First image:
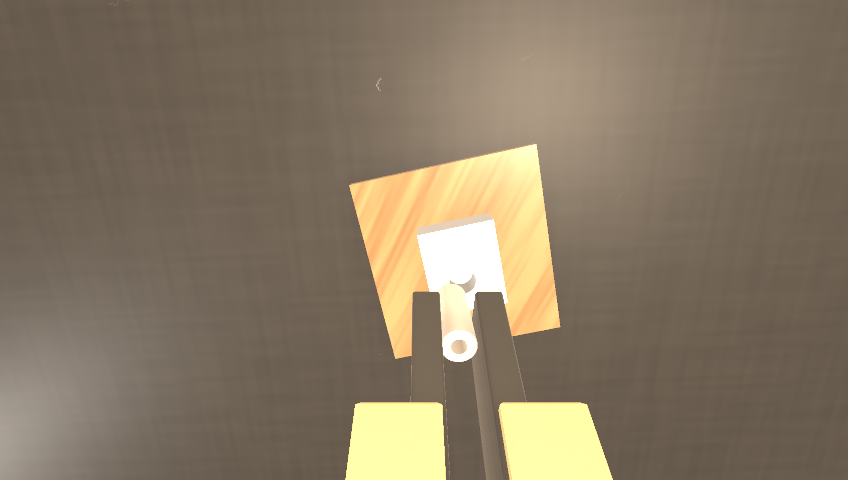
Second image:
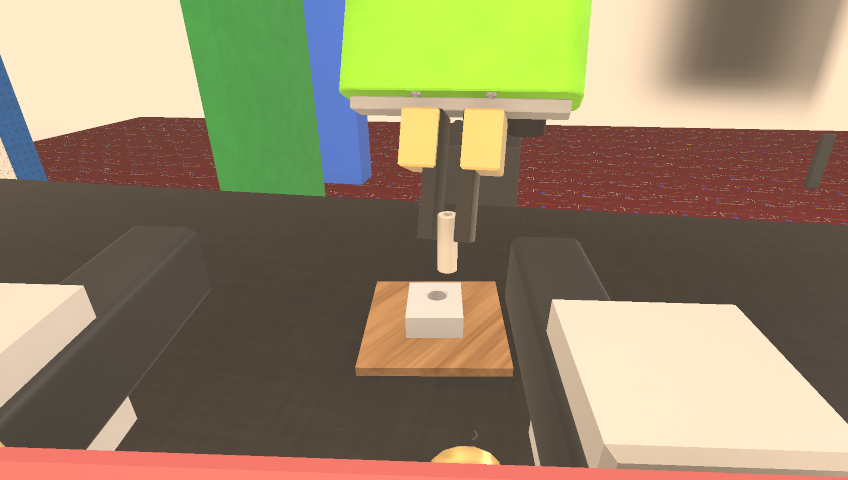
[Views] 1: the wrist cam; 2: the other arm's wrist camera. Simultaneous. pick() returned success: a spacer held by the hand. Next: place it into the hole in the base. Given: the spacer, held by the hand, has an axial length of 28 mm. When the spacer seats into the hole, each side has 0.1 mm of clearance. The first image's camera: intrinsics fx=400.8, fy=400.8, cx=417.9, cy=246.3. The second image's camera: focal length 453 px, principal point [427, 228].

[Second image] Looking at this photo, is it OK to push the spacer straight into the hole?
No. Swing the spacer's rear end 3° closer to the camera, pivoting on its tip. Move the spacer 5.3 mm left and 2.3 mm farther from the camera. Then guide it straight in.
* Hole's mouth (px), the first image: [463, 282]
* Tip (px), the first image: [450, 297]
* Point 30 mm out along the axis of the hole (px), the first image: [473, 320]
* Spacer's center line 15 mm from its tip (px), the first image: [454, 320]
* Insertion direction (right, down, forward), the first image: [0.00, -0.28, 0.96]
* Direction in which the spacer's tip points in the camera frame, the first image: [0.00, -0.33, 0.94]
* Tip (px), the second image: [447, 269]
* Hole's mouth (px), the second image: [436, 294]
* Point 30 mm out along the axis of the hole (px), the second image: [436, 241]
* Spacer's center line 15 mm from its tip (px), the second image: [447, 240]
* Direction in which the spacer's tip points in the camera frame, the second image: [0.01, 0.93, 0.36]
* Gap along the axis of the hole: 15.8 mm
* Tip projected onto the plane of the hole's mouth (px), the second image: [447, 296]
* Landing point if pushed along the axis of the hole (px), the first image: [447, 279]
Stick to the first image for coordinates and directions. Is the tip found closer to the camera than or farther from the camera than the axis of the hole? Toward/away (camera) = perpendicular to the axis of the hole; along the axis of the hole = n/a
Closer
